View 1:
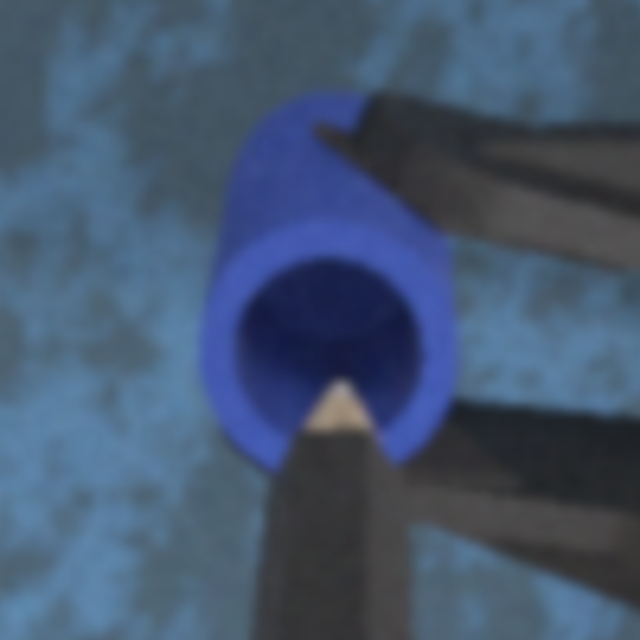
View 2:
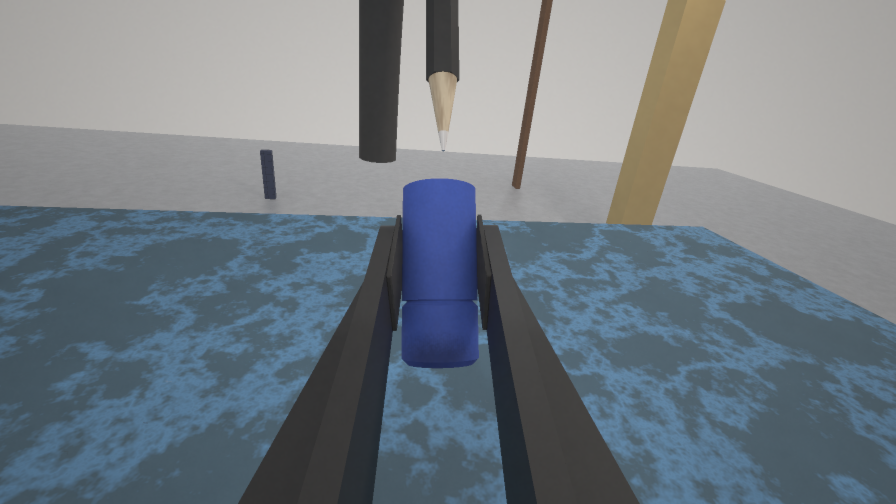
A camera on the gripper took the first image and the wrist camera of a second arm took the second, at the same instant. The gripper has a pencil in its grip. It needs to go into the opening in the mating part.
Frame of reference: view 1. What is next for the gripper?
It's lined up and straight, so push it straight in.
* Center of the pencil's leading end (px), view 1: (340, 389)
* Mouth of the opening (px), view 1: (328, 354)
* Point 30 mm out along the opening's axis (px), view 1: (321, 492)
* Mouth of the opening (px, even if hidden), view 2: (439, 190)
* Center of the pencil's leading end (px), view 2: (443, 150)
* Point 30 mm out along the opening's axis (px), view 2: (438, 87)
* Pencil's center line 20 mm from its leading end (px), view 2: (442, 82)
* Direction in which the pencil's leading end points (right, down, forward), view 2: [0.01, 0.99, -0.15]
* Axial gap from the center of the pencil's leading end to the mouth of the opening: 11.1 mm
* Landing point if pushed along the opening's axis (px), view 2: (443, 189)
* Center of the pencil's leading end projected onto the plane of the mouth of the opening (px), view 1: (342, 343)

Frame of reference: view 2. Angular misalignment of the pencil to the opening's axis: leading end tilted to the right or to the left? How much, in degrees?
0°
